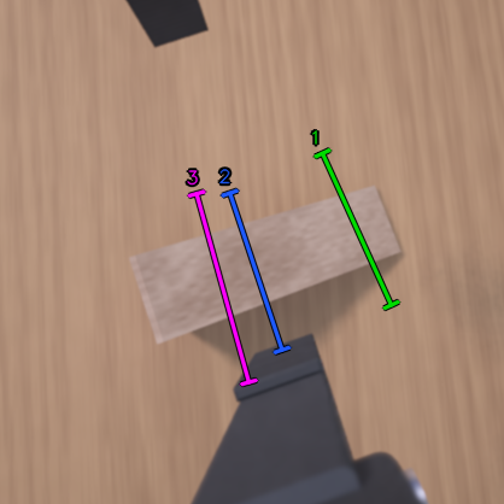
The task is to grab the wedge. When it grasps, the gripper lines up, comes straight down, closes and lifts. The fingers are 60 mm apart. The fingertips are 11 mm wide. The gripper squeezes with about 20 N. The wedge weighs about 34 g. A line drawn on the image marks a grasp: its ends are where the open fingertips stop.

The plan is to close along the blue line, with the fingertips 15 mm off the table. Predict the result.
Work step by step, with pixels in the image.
Open fingertips: (229, 193) and (282, 349)
Way in: clear.
The fingers overlap it by 15 mm from their tips.
Width at the pads: 27 mm
Once gripped, the pads press on it head-on.
Weight: about 34 g
Center of mass: (248, 267), 2 mm horizontally from the middle of where it's gripped
The pads can hold that.
Answer: It's held firmly, and lifts cleanly.
